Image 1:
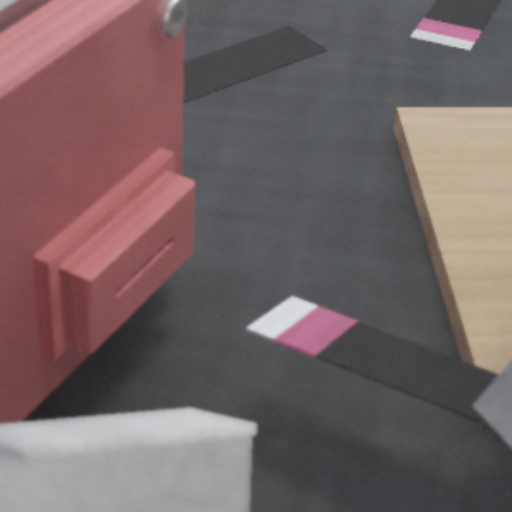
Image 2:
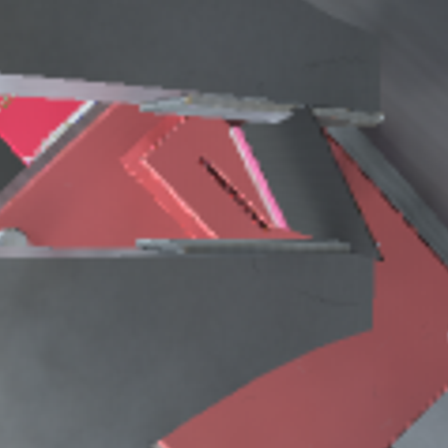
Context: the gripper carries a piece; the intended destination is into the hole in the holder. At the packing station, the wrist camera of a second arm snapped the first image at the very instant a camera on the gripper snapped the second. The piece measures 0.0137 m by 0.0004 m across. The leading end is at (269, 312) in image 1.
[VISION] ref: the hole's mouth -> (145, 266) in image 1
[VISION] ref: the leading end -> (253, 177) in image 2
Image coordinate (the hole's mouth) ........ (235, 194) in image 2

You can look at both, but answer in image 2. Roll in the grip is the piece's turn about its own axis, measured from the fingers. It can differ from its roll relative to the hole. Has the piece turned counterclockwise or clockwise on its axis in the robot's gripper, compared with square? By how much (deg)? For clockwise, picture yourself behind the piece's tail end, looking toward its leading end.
Counterclockwise, 28°
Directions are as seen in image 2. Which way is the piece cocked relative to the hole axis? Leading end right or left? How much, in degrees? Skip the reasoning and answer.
Right, 1°
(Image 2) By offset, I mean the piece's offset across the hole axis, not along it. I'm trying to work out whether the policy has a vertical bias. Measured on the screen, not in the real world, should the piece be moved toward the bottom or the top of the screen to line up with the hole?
Bottom
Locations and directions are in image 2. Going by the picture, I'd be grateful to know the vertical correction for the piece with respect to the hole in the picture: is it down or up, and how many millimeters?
Down, 2.3 mm
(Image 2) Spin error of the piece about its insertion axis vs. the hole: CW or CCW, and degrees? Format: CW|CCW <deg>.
CW 17
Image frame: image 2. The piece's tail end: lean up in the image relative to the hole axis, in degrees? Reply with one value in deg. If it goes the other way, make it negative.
-1
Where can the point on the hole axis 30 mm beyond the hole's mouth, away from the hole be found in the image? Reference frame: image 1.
(338, 346)
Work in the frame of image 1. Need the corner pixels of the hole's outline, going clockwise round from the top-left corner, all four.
(117, 291), (172, 238), (172, 242), (117, 295)
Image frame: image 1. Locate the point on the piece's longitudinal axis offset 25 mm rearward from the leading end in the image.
(444, 380)
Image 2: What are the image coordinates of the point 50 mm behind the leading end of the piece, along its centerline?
(345, 183)
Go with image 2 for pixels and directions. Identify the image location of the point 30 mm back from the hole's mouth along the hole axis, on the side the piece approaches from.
(274, 195)
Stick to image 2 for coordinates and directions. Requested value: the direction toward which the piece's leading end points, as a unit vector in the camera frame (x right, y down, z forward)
[-0.16, -0.08, 0.98]
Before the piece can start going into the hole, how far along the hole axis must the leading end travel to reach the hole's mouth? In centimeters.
1.88 cm
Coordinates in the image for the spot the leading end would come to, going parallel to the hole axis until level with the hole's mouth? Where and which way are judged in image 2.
(231, 178)
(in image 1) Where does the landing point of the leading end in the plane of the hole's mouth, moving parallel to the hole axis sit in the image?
(153, 264)
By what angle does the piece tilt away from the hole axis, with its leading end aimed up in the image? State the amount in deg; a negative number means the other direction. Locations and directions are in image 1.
-1
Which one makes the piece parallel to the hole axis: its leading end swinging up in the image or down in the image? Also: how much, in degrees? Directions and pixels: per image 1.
Up, 1°
